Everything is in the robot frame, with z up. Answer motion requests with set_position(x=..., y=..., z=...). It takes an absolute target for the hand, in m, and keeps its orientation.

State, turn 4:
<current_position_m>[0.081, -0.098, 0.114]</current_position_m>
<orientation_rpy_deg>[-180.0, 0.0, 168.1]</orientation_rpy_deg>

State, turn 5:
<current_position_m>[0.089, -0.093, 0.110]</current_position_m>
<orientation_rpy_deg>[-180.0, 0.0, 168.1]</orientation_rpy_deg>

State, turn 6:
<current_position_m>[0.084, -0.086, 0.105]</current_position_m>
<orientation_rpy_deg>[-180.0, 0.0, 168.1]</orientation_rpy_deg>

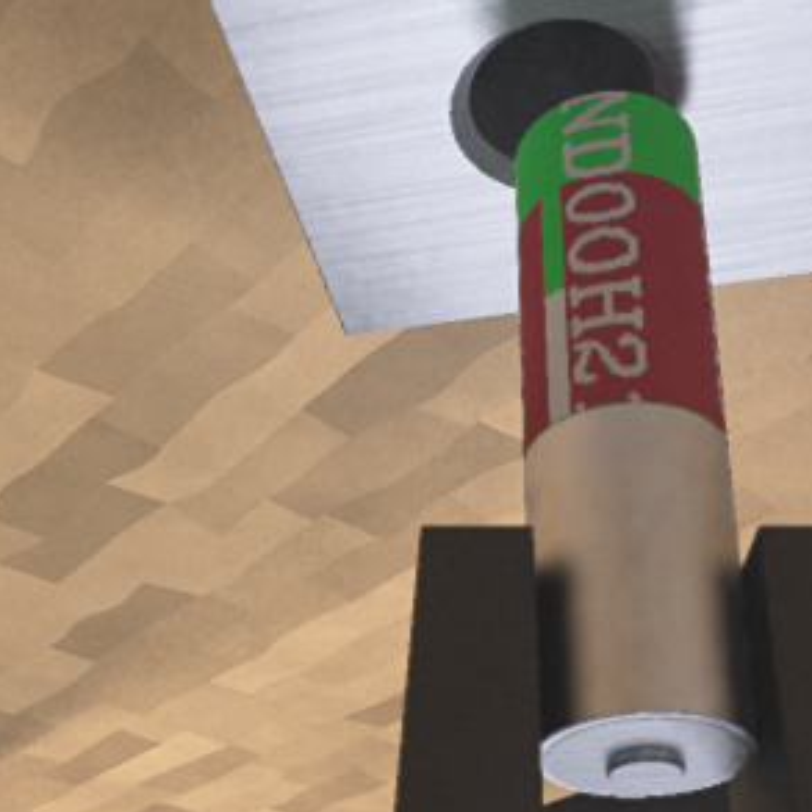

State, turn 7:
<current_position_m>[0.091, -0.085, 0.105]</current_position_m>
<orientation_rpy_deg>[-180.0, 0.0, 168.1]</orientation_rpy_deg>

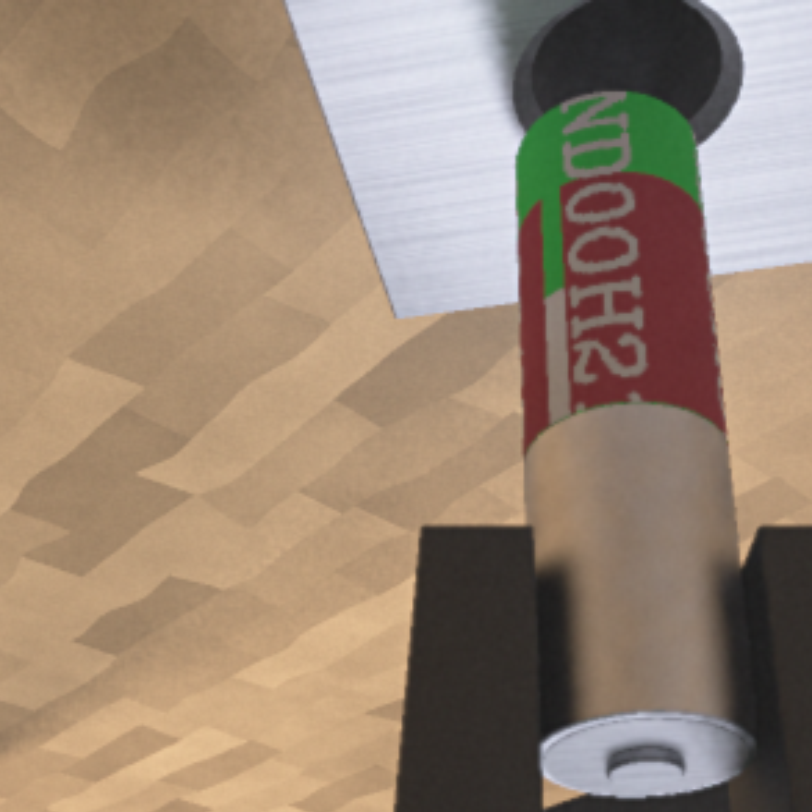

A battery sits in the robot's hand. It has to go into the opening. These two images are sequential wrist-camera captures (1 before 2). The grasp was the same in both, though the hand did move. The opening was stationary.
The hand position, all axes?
[0.091, -0.085, 0.105]
